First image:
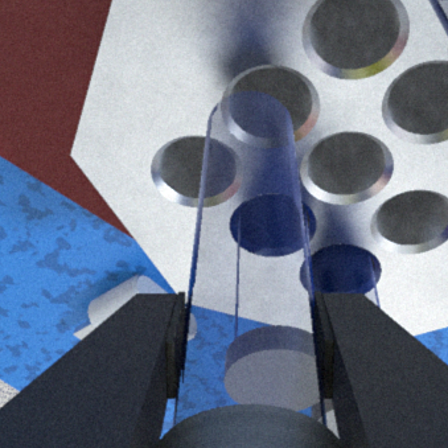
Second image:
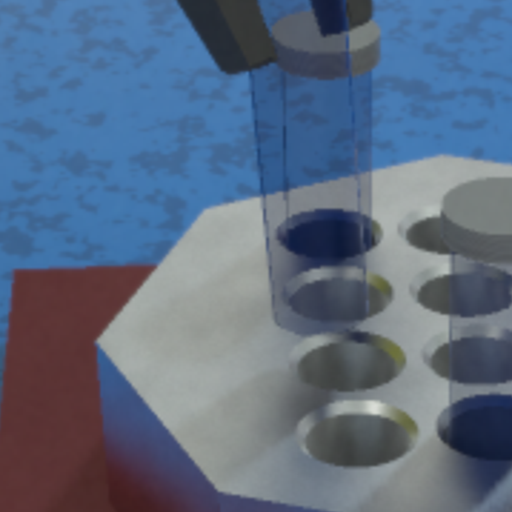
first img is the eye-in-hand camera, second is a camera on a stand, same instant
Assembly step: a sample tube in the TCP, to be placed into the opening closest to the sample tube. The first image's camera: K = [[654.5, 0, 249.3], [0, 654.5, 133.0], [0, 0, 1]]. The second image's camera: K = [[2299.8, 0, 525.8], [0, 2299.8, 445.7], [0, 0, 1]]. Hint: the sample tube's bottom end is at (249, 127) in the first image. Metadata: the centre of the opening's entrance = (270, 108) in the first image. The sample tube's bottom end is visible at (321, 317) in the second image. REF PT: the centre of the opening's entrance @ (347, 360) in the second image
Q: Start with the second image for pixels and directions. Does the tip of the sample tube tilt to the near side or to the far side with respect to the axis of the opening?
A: Near side
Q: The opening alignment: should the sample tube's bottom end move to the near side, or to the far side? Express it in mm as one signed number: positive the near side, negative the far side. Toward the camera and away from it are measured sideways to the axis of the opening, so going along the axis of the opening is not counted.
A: -2.2
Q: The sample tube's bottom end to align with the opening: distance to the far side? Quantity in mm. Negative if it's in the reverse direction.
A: 2.2
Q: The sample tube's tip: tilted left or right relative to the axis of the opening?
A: Right
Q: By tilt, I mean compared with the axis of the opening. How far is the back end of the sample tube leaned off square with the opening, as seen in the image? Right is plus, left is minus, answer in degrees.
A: -3°
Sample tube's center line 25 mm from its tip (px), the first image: (249, 183)
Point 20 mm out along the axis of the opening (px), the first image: (272, 153)
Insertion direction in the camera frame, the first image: [0.01, -0.58, 0.82]
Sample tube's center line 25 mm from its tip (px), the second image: (312, 214)
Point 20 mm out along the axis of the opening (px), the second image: (346, 283)
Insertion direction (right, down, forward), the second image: [-0.03, 0.83, 0.55]
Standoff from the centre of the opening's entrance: 12.7 mm
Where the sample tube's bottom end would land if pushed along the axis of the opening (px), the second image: (322, 365)
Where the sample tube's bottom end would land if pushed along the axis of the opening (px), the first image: (250, 100)
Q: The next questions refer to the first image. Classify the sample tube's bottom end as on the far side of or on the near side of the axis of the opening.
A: Near side
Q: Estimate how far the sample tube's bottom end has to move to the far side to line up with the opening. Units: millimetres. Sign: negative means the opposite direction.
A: 2.7
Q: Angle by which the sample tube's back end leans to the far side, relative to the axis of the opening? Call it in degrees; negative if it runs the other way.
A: -5
